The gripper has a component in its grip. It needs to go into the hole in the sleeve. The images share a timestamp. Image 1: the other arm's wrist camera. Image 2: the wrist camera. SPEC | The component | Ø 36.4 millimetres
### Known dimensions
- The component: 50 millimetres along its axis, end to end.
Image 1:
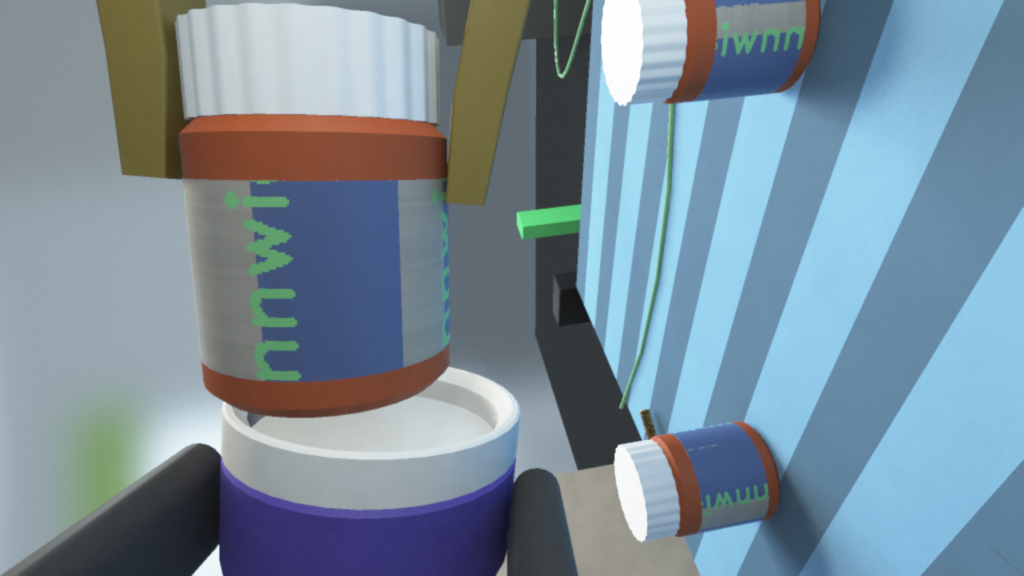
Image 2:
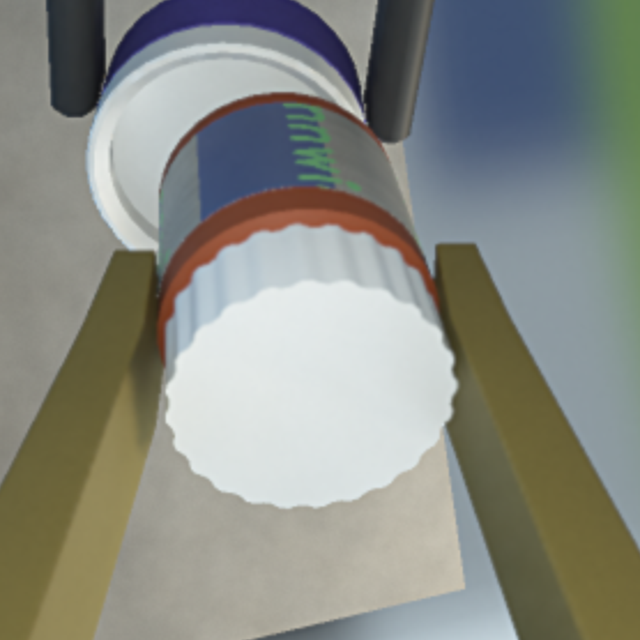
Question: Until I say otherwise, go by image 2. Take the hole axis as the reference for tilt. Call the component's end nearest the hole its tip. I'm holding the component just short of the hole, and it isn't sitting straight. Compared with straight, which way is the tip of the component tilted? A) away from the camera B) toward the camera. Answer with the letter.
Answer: A
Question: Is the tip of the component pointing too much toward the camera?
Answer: No
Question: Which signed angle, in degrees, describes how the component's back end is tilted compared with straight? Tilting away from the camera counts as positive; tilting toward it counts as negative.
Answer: -3°
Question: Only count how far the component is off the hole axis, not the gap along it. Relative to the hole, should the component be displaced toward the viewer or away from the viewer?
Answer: Toward the viewer
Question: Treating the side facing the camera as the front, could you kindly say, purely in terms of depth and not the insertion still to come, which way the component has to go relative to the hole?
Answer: Toward the front
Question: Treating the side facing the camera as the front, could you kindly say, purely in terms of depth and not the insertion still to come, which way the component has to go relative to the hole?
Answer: Toward the front
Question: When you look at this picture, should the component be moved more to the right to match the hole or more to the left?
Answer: left
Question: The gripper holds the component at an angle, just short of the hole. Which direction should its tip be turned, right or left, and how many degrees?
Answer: Right, 5 degrees
